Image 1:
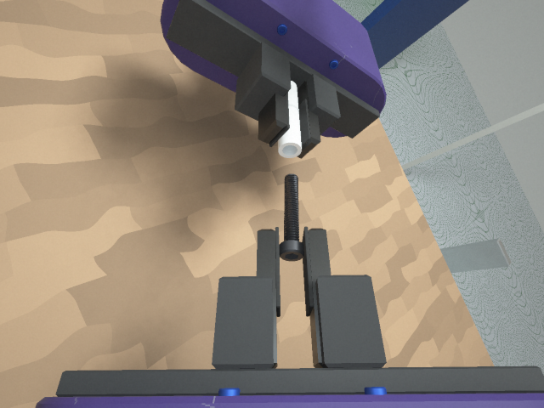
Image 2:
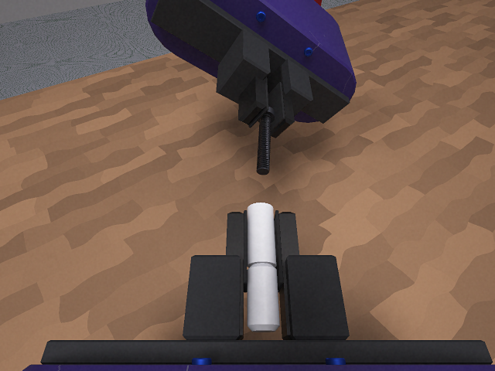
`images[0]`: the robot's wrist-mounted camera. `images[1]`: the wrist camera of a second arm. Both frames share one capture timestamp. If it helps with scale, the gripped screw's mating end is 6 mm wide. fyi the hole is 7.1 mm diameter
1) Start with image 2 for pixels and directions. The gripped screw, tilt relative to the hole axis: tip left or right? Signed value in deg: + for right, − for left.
-4

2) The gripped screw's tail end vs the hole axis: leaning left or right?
Right

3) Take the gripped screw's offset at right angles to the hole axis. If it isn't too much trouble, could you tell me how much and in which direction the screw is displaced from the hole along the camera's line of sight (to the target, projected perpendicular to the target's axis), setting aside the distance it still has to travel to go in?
1.9 mm toward the camera

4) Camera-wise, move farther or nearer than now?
Farther
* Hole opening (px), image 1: (289, 150)
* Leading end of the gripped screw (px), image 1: (291, 177)
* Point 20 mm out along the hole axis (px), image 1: (291, 185)
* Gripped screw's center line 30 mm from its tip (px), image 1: (291, 239)
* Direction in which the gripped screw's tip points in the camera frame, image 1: [0.03, -0.82, 0.57]
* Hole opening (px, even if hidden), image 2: (260, 208)
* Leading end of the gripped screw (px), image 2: (262, 171)
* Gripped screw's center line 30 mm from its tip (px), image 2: (265, 122)
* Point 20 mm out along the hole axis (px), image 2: (259, 170)
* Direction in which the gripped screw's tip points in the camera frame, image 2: [-0.07, 0.86, -0.51]
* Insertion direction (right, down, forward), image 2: [0.00, 0.85, -0.53]
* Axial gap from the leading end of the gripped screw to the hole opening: 17.6 mm
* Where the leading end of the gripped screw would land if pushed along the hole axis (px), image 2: (264, 206)
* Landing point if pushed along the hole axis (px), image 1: (289, 146)
